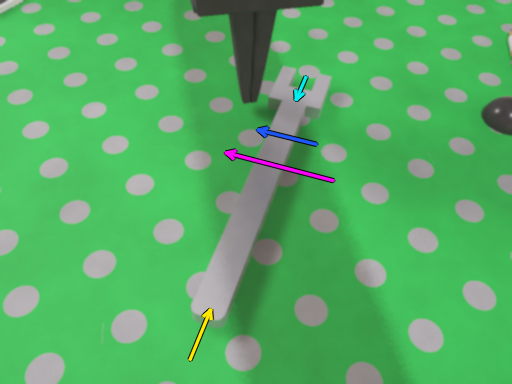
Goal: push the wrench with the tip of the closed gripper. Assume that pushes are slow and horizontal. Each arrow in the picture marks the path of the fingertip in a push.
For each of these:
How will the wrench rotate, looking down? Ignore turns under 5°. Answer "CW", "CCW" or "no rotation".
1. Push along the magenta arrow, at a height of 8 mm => CW
